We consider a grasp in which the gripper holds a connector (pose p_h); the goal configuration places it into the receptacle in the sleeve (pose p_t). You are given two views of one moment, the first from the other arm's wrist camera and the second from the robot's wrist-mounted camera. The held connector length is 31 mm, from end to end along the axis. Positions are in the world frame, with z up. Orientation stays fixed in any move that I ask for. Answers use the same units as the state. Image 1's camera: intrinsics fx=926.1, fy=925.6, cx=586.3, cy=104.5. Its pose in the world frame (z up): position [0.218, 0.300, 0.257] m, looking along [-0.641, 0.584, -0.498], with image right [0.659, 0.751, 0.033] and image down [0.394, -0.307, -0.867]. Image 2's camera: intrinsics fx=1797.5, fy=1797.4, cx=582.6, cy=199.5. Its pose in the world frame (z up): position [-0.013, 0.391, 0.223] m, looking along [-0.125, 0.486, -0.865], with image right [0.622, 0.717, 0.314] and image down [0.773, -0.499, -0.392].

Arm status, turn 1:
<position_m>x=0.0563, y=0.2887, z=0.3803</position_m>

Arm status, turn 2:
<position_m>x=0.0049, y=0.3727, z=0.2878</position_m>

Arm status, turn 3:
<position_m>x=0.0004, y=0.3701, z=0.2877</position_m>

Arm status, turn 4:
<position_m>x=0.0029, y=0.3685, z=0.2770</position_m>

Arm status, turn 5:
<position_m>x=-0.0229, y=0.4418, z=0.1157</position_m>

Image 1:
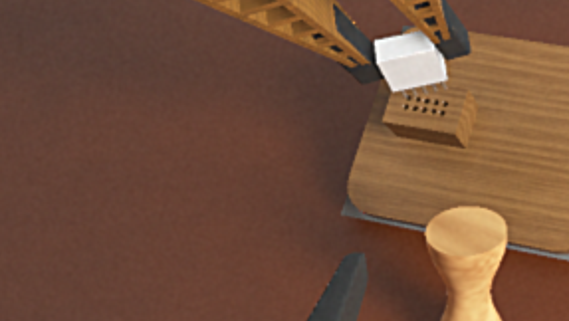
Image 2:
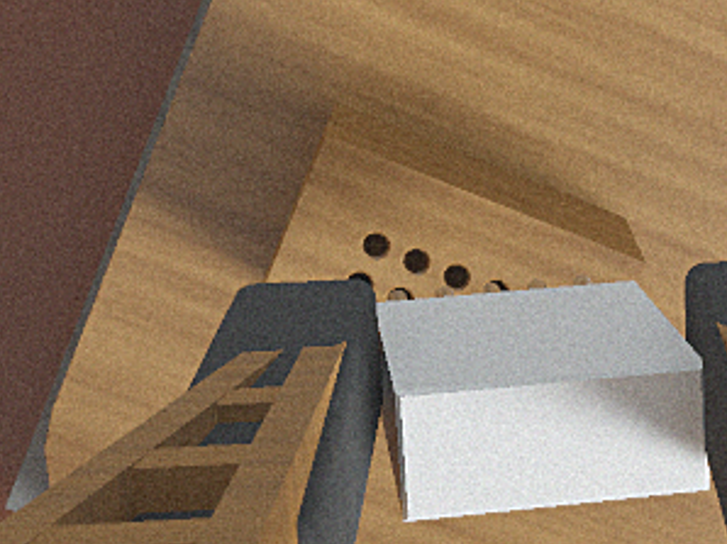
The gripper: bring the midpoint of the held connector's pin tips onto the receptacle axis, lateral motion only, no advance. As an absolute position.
x=-0.0237, y=0.4387, z=0.1140
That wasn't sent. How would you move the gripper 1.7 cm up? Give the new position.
x=-0.0229, y=0.4418, z=0.1327
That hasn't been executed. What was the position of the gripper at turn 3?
x=0.0004, y=0.3701, z=0.2877
